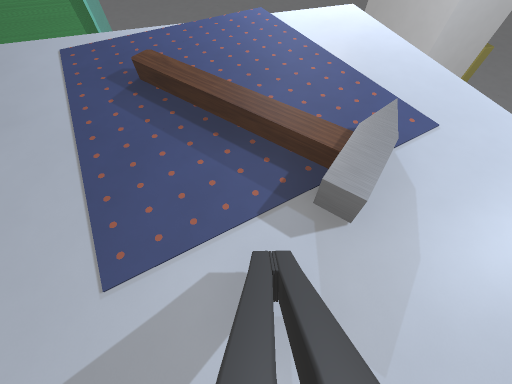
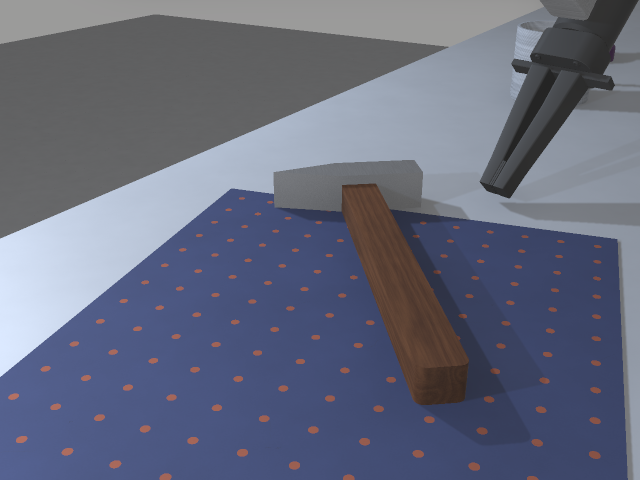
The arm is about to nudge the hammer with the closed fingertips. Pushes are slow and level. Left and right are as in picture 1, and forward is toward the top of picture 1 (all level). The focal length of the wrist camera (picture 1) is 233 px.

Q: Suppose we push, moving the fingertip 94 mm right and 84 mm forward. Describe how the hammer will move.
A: It slides, and turns counterclockwise by about 40° (seen from above).
